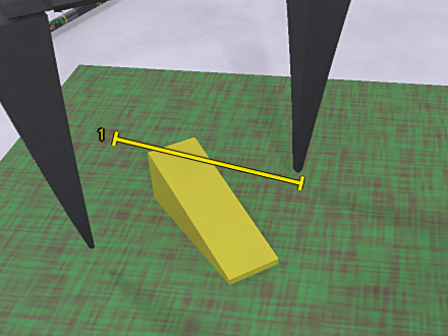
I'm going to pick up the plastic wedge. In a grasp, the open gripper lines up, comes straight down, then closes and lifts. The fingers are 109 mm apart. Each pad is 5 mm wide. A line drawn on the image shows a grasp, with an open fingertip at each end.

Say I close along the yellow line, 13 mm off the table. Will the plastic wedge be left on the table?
Yes
